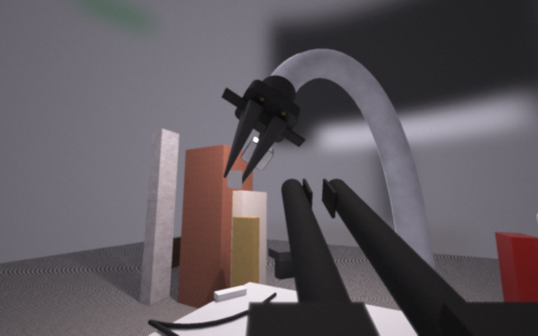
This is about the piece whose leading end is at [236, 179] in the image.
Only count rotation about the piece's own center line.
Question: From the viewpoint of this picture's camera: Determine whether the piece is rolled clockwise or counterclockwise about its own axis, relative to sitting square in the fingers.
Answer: counterclockwise
